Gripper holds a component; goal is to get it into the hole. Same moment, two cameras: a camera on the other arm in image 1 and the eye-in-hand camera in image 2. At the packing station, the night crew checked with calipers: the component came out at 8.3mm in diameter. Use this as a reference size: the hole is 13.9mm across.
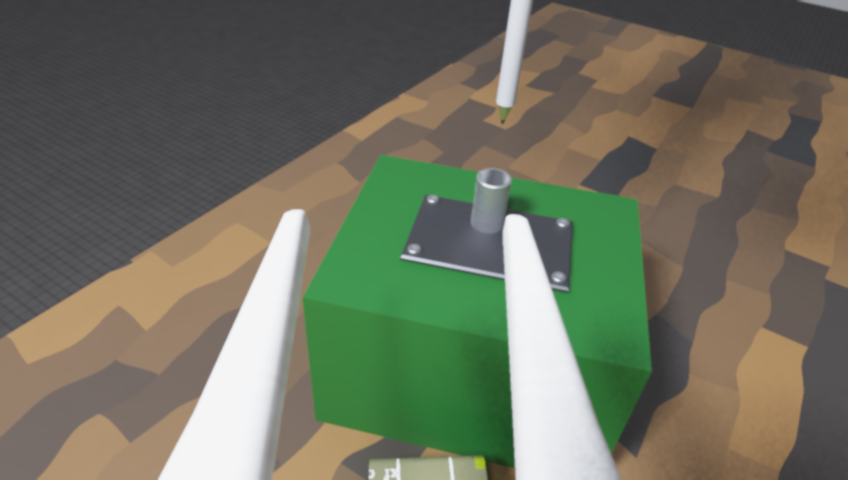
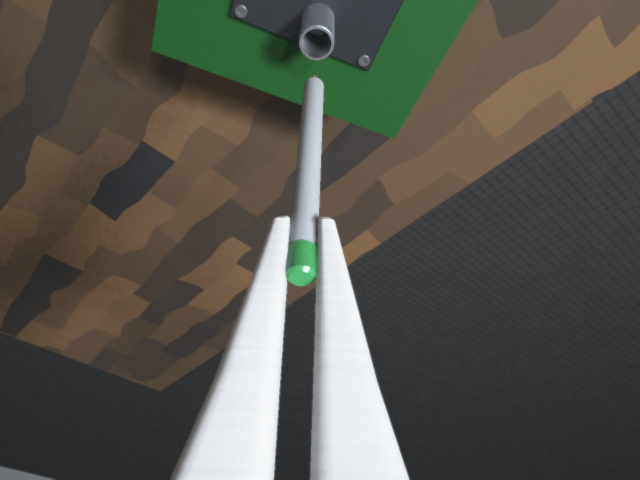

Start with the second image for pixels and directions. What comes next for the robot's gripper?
It's lined up and straight, so push it straight in.
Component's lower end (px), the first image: (502, 124)
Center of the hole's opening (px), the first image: (494, 177)
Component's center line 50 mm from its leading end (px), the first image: (520, 12)
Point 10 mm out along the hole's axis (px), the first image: (497, 159)
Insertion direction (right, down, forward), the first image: [-0.06, 0.76, 0.64]
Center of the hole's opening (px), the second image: (316, 43)
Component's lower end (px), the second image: (314, 74)
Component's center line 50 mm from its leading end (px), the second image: (310, 140)
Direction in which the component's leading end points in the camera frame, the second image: [0.03, -0.72, 0.70]
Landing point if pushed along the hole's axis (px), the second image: (316, 45)
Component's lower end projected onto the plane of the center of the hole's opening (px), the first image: (493, 176)
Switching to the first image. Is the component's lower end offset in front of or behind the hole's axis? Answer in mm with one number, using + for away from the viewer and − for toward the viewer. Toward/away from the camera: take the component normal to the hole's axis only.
0.9
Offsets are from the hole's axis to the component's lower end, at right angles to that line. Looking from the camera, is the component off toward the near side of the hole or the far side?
Far side
